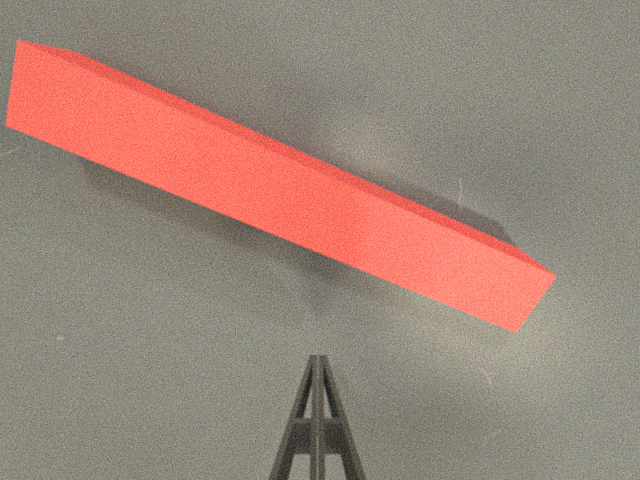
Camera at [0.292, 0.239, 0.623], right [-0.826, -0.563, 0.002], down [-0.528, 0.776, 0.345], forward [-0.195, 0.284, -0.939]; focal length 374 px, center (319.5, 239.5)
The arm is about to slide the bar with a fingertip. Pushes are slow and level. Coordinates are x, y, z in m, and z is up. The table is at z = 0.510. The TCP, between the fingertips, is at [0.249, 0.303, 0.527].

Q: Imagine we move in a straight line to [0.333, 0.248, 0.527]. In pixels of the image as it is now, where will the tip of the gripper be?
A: [150, 26]

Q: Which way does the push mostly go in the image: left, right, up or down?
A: up

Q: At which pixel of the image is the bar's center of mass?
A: [302, 196]

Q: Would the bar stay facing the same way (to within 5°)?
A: No.

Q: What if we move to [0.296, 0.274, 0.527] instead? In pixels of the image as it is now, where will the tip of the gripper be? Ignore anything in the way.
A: [232, 206]
